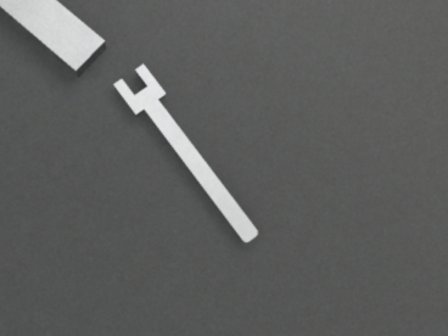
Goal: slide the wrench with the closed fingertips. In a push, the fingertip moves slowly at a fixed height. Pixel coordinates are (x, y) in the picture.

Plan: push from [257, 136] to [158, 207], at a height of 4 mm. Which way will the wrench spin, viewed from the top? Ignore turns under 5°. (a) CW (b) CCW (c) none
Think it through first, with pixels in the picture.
In the picture, it goes mostly left.
The center of mass is at [182, 147].
The push's line passes below the center of mass.
Pushing left, below the center of mass, turns it clockwise.
Answer: a
